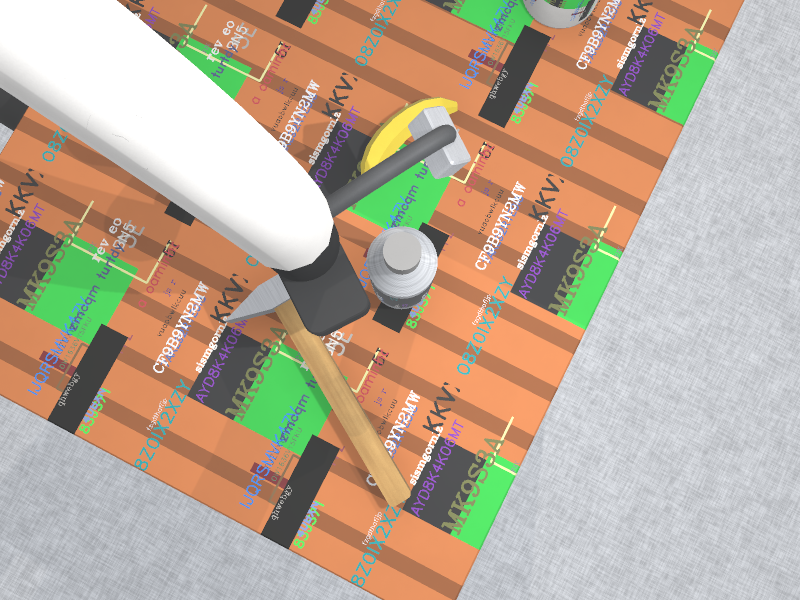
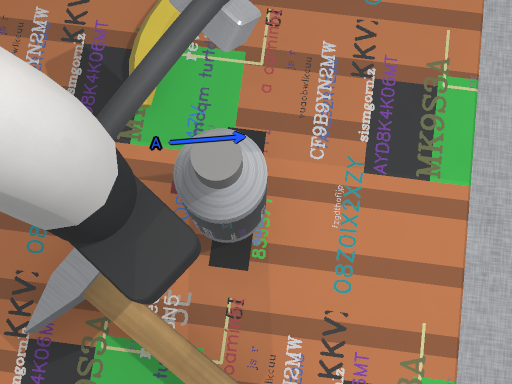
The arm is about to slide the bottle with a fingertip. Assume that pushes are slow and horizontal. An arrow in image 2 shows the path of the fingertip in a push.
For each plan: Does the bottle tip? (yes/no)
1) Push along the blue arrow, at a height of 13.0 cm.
yes
